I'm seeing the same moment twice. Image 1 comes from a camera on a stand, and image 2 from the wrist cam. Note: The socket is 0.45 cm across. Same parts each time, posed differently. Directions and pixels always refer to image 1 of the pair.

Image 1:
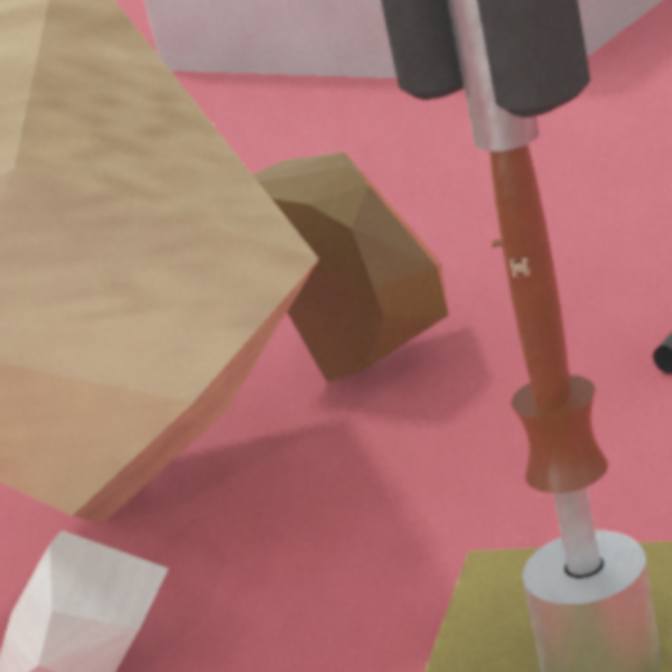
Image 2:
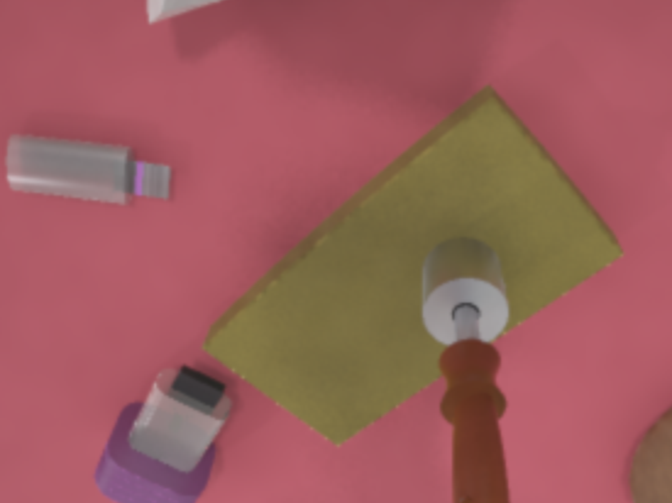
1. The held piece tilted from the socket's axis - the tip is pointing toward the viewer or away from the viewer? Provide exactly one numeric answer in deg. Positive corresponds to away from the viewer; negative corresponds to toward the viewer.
0

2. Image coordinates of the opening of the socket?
(584, 566)

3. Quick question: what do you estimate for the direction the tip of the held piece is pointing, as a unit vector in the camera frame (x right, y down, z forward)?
[0.14, 0.93, 0.34]

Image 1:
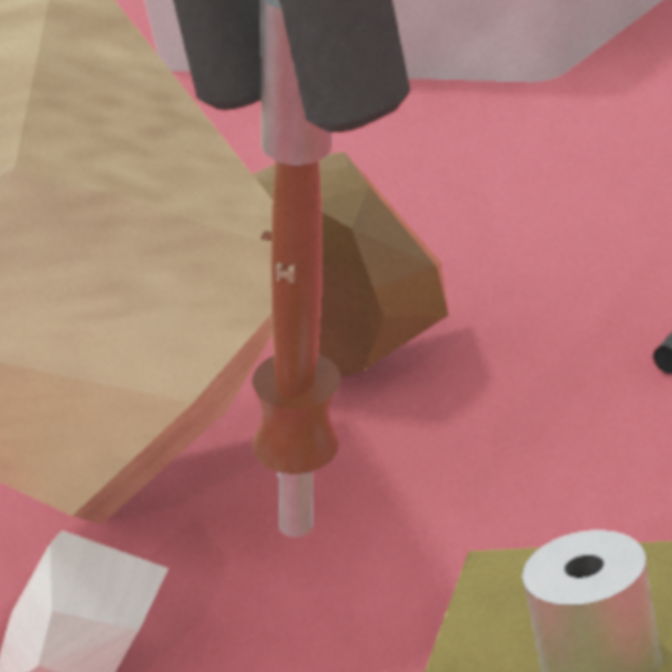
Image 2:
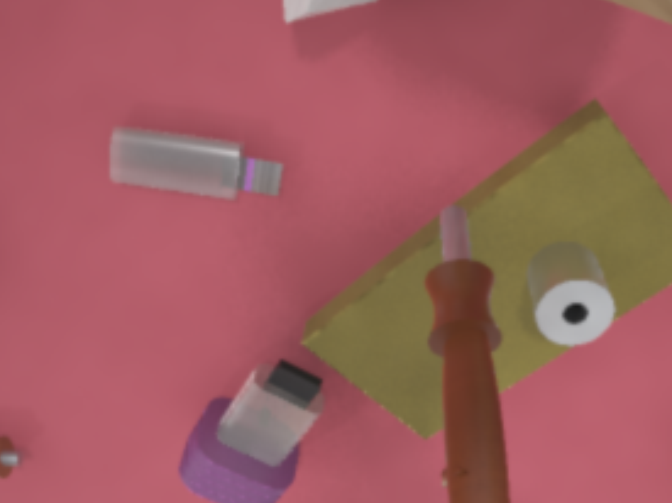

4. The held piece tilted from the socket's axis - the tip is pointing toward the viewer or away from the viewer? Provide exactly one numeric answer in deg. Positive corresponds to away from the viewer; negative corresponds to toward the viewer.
15

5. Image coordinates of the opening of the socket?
(584, 566)

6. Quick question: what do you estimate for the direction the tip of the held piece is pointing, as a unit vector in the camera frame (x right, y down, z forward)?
[-0.11, 0.84, 0.54]

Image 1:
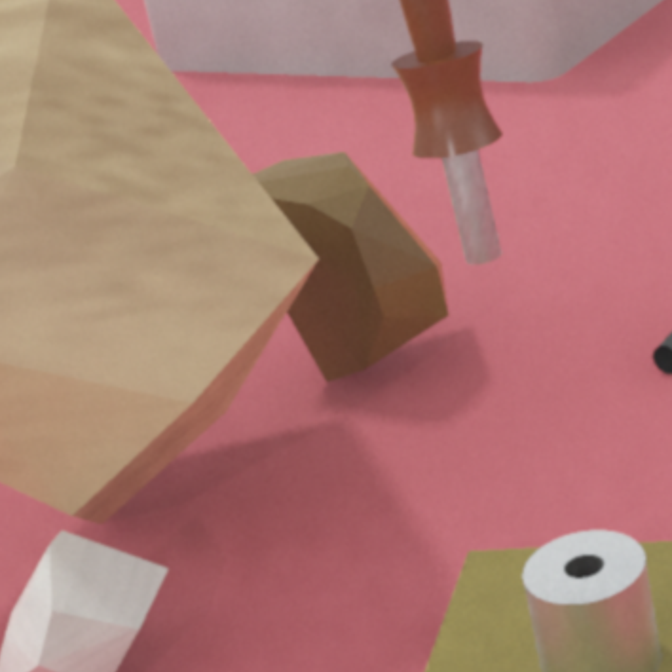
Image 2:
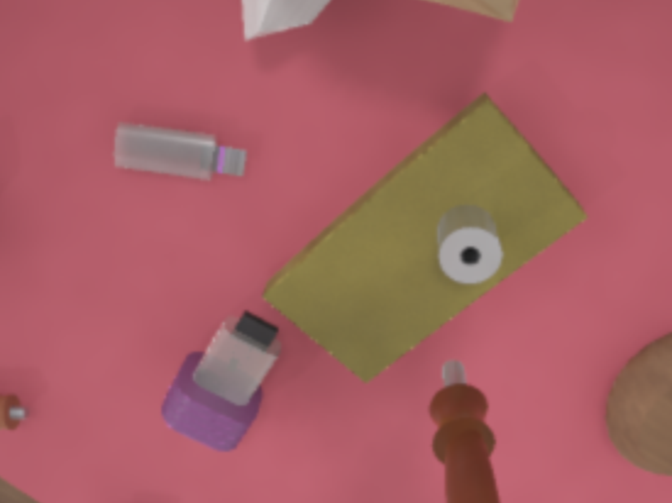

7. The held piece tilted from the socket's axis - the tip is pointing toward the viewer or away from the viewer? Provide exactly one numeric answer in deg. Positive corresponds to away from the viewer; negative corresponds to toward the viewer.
-6

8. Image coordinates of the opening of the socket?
(584, 566)

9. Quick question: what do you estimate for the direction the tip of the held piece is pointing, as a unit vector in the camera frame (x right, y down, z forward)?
[0.19, 0.95, 0.25]

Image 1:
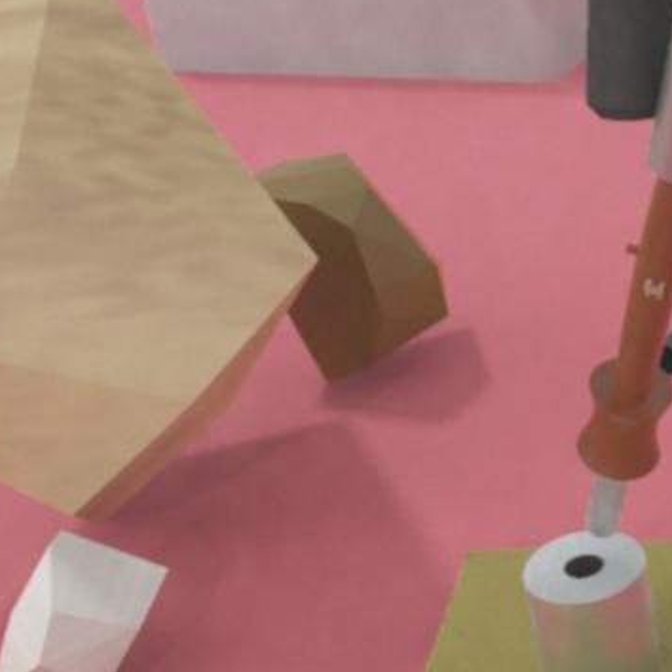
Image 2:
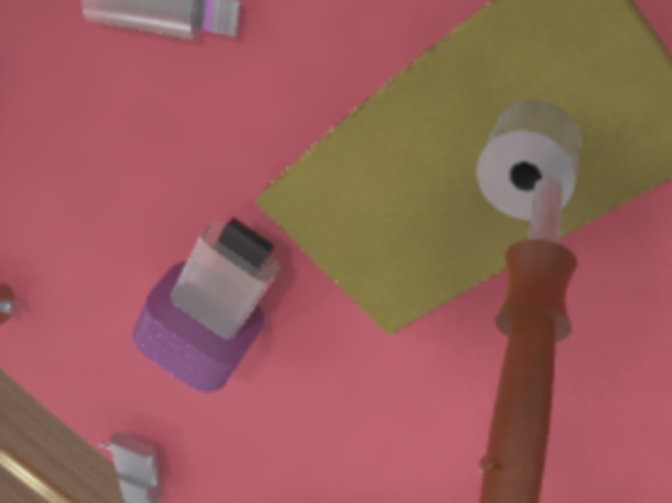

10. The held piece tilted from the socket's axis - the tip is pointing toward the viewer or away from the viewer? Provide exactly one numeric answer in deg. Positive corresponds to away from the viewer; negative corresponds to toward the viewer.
18

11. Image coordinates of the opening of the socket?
(584, 566)

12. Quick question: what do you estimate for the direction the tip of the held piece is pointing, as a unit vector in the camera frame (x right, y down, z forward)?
[-0.16, 0.80, 0.57]

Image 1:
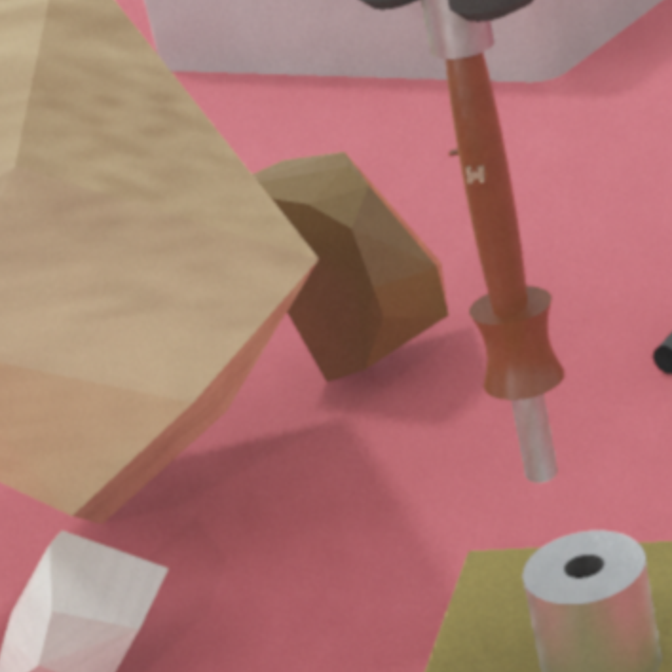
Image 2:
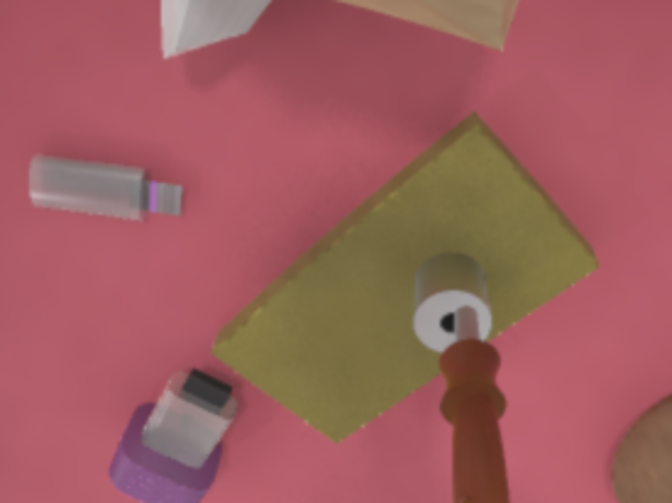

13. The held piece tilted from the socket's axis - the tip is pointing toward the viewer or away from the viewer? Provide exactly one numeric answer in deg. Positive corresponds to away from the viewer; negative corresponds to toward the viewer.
0

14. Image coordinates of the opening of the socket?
(584, 566)

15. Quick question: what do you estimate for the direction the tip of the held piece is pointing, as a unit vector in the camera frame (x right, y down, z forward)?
[0.14, 0.93, 0.34]

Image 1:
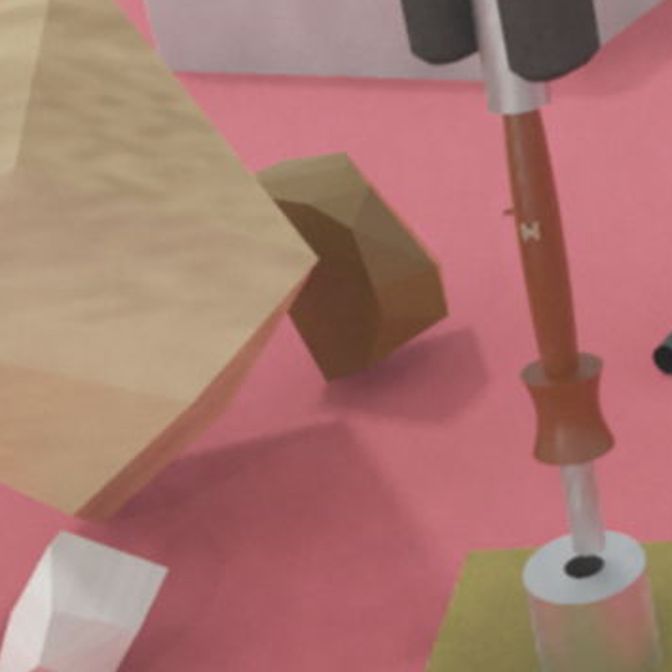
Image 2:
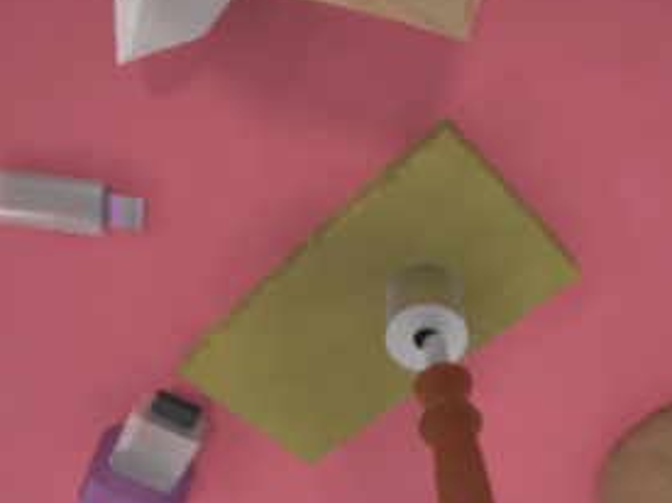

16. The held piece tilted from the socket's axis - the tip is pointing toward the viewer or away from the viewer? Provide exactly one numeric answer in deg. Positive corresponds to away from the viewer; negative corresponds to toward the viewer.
-6

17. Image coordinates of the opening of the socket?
(584, 566)

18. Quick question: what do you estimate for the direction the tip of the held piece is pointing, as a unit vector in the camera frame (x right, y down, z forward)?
[0.13, 0.96, 0.25]
